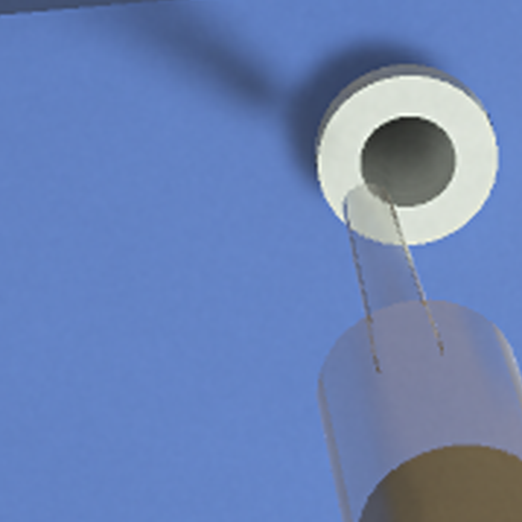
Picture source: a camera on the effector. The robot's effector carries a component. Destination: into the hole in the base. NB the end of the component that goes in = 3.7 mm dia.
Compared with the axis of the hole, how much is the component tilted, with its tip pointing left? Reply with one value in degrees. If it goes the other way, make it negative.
2.0
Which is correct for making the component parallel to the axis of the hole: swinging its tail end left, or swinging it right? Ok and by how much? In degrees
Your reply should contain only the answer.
left, 2.0°
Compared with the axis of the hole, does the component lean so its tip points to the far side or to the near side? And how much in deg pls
near side, 6.2°
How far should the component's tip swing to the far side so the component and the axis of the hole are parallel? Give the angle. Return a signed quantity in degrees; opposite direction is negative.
6.2
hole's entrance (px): (408, 162)
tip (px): (367, 205)
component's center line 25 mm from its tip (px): (431, 435)
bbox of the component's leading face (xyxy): [342, 183, 391, 227]
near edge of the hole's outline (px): (398, 117)
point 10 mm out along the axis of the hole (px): (423, 225)
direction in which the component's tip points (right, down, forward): [-0.14, -0.54, 0.83]
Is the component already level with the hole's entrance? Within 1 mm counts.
no
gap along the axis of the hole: 4.1 mm
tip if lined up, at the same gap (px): (414, 186)
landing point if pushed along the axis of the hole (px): (362, 180)
